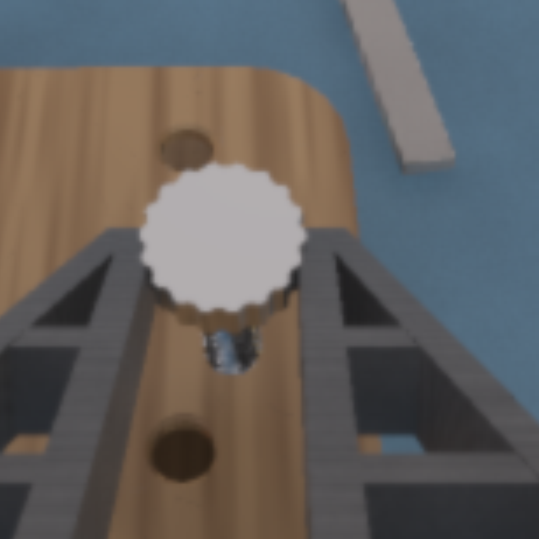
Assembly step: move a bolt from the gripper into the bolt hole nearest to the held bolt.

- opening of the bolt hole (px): (183, 448)
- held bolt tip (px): (232, 349)
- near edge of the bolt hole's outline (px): (183, 480)
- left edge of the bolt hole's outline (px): (150, 449)
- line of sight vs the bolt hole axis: 25°
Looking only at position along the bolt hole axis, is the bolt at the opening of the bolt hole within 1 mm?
no
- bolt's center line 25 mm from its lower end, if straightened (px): (234, 210)
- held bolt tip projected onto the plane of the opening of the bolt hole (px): (232, 384)
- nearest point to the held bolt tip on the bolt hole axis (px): (181, 415)
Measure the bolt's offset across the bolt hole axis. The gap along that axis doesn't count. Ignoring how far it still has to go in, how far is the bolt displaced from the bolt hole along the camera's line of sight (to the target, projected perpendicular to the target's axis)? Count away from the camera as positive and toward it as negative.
+7.2 mm
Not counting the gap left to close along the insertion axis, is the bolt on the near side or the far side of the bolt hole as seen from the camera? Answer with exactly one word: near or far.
far
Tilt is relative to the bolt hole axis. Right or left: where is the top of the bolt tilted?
left
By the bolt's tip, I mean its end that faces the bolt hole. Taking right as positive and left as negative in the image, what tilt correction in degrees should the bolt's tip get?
-2°
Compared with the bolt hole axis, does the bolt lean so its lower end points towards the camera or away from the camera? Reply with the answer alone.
away
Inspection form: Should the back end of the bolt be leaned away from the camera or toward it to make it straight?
The back end should be leaned 7° away from the camera.
